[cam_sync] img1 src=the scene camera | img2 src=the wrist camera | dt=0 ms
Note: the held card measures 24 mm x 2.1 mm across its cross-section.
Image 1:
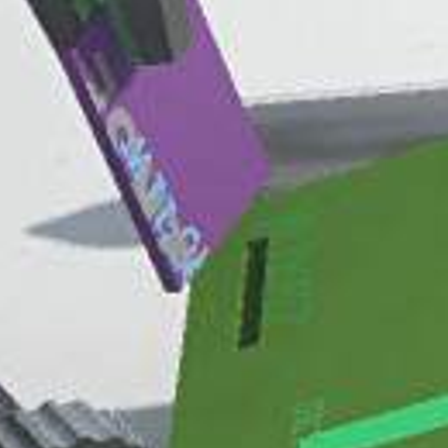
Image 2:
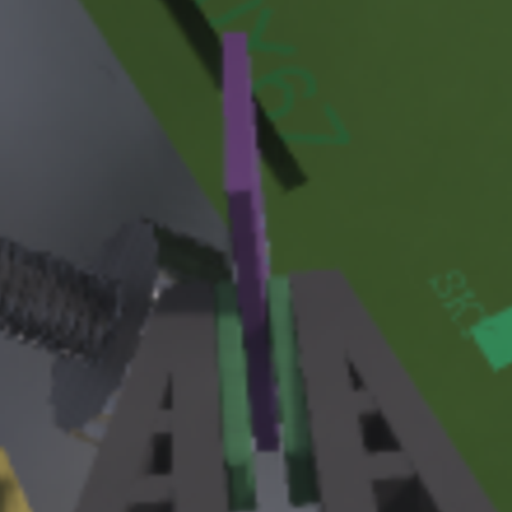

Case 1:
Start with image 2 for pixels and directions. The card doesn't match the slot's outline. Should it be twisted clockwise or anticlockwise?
anticlockwise
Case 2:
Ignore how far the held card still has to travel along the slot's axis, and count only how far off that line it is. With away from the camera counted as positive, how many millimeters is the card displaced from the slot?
2 mm
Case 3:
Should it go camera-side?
Yes.
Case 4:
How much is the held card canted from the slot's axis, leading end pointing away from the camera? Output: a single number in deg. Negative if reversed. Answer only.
0.0
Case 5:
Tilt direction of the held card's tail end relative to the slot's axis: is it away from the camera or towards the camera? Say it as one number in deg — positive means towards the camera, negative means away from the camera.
0.0
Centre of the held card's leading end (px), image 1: [220, 233]
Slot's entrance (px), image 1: [251, 291]
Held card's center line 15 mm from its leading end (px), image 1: [172, 123]
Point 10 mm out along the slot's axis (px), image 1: [220, 220]
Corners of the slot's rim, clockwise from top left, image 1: [245, 243], [269, 235], [258, 343], [233, 351]
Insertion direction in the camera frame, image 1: [0.38, 0.82, 0.42]
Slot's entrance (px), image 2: [233, 90]
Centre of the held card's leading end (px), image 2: [246, 148]
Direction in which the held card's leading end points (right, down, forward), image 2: [0.00, -0.32, 0.95]
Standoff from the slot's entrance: 9 mm
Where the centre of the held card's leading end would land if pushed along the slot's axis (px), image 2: [244, 106]
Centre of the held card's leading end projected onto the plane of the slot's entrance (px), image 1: [250, 300]
